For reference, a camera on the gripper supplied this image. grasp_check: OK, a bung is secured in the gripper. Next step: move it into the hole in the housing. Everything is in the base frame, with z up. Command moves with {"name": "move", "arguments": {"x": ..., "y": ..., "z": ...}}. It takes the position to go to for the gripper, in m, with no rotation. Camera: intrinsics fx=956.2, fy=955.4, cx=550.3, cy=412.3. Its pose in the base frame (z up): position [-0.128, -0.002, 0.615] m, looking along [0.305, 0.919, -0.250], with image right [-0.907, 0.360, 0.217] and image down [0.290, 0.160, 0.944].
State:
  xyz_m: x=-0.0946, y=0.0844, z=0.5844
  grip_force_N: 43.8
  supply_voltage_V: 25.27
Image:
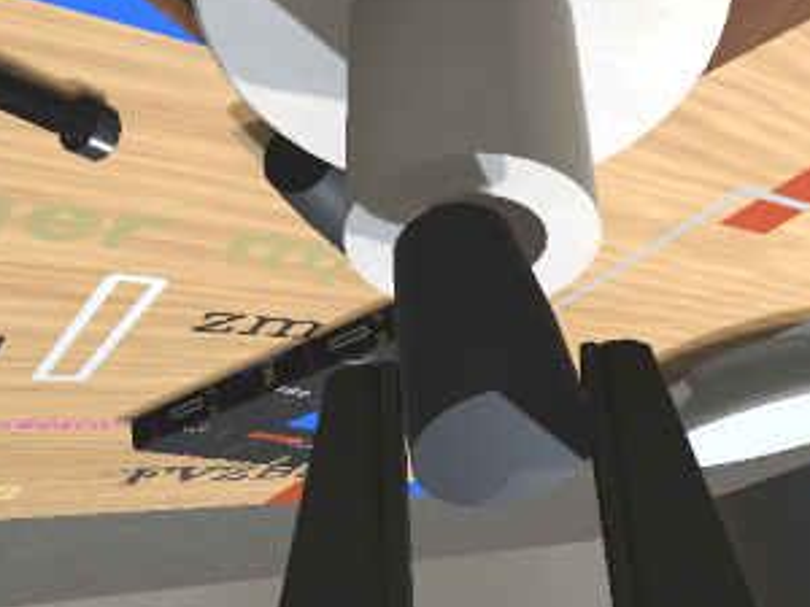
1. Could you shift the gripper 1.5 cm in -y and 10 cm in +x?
{"name": "move", "arguments": {"x": 0.0054, "y": 0.0694, "z": 0.5844}}
